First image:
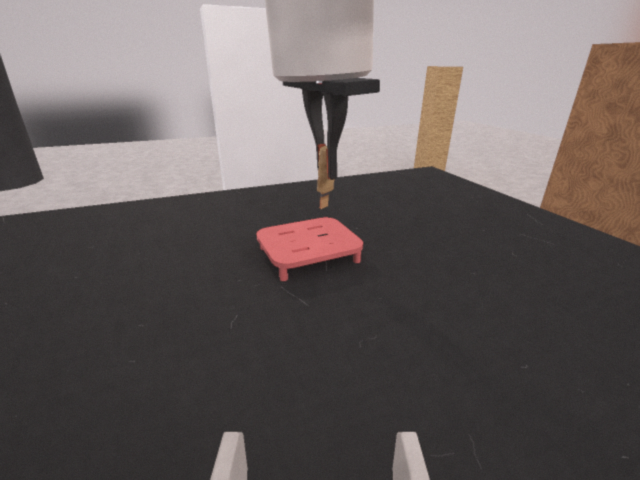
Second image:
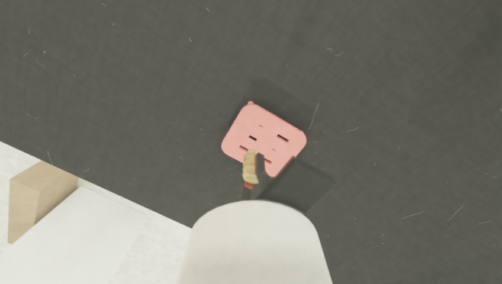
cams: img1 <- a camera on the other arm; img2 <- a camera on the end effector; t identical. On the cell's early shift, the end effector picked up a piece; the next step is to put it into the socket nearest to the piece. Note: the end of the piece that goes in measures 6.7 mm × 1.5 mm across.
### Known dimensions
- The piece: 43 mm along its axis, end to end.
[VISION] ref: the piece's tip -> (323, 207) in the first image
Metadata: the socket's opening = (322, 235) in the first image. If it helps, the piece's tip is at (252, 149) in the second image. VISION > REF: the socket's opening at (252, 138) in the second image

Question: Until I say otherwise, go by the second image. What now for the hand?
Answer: Swing the piece's tail end 3° left and 7° away from the camera, pivoting on its tip. Roll it 20° clockwise, as seen from its tail end. Shift the piece 0.8 mm left and 1.3 mm away from the camera. Then guide it straight in.
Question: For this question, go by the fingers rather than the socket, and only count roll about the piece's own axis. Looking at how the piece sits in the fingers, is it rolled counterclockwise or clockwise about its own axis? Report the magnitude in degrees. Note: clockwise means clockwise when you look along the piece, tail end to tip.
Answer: Unclear from this view: probably between 15° counterclockwise and 47° counterclockwise. I'd look again from closer, or from another side.
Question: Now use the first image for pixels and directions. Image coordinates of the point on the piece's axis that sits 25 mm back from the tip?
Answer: (326, 174)
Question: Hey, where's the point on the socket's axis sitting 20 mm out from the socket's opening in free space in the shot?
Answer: (323, 209)
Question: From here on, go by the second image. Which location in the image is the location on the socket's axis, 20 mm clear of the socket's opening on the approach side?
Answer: (251, 149)
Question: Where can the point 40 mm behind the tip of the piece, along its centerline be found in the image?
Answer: (253, 175)
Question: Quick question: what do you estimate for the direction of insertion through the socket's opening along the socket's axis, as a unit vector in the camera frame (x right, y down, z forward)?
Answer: [0.07, -0.49, 0.87]
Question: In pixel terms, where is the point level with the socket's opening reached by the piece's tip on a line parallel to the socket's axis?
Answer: (253, 137)
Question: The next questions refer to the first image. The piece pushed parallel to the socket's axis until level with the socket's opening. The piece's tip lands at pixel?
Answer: (323, 235)
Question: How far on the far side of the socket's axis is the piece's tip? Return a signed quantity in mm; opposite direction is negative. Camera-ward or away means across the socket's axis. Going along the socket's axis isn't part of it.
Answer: -1.4
